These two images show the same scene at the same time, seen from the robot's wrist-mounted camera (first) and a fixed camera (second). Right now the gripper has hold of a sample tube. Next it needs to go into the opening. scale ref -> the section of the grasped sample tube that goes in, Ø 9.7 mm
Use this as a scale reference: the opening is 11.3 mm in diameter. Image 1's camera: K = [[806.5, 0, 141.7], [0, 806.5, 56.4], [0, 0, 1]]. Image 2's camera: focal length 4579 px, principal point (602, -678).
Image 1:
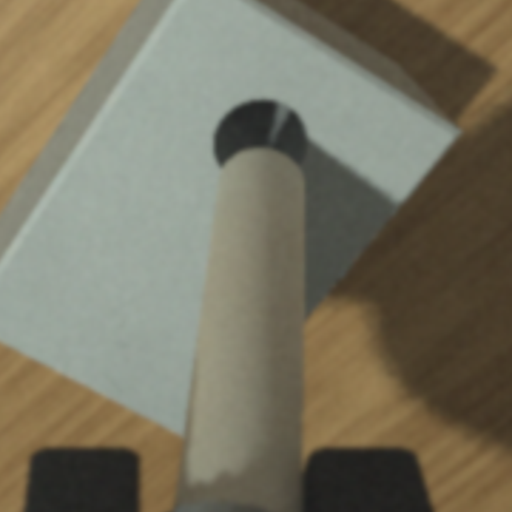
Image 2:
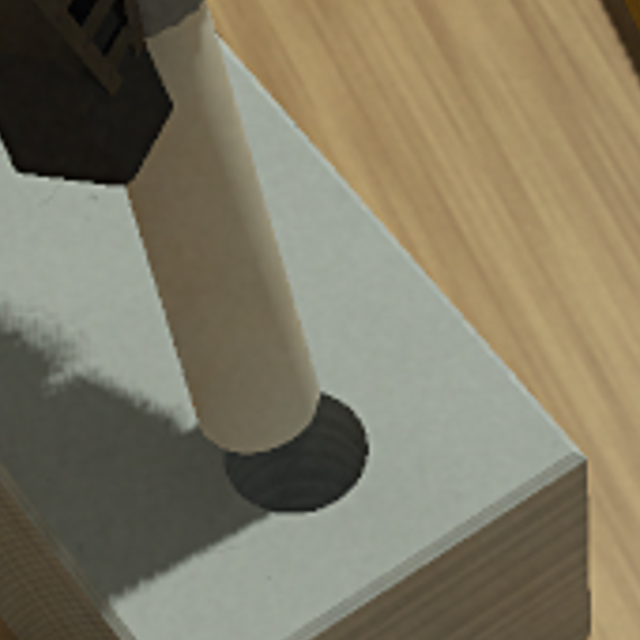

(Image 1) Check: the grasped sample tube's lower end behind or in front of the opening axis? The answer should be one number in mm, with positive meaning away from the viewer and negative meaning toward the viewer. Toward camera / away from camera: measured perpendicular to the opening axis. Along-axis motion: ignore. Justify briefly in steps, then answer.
Image 1: leading end at (261, 177), opening at (260, 143)
Image 2: leading end at (261, 413), opening at (295, 451)
Let g be the gap along the axis, d the offset away from image 1's camera, and s the offset to the right in image 1
s ≈ -1.1 mm
In image 1 it looks 3.8 mm out along the axis: 0.43 g + 0.9 d + 0.01 s = 3.8
In image 2 it looks 3.1 mm out along the axis: 0.55 g + 0.13 d - 0.82 s = 3.1
Solving: g = 3.4 mm, d = 2.6 mm
=> +2.6
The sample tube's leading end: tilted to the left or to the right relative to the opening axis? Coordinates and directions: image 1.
Right
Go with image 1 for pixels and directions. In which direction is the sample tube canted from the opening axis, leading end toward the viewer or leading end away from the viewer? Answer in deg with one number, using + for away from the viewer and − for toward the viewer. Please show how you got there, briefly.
Leading end at (261, 177)
30 mm back along its center line: (244, 415)
If it were straight, that would be at (315, 347)
The difference has a component of 58.7 px away from the viewer
At about 10.19 px/mm, that's 58.7 / 10.19 = 5.8 mm
Its back end leans asin(5.8 / 30) = 11° that way, so its leading end points toward the viewer
=> -11
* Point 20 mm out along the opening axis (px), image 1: (290, 230)
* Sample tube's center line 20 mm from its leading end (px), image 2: (200, 211)
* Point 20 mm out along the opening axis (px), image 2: (281, 299)
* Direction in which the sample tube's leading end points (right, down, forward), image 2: [0.19, 0.87, 0.46]
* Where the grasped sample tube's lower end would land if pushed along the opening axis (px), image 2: (264, 438)
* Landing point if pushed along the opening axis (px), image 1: (257, 164)
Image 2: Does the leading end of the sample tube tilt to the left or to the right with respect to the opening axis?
Right
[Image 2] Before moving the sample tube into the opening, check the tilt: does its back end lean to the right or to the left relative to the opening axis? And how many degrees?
9° left
